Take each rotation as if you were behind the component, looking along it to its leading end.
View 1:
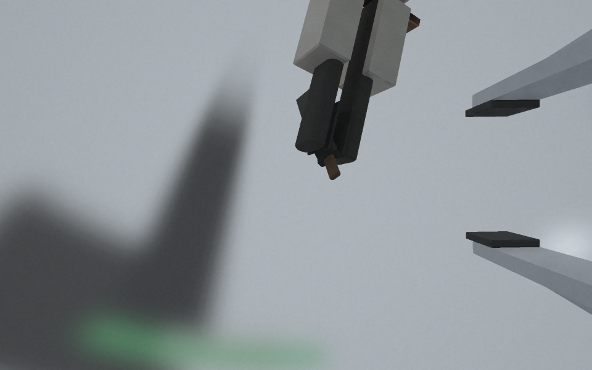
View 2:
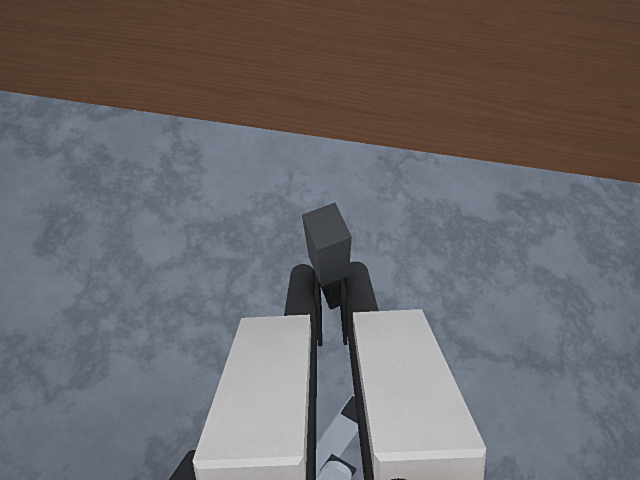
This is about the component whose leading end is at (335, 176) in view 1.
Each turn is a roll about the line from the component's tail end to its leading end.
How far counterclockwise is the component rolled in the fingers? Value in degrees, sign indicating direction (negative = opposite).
20

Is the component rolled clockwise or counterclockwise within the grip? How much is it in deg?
Counterclockwise, 20°
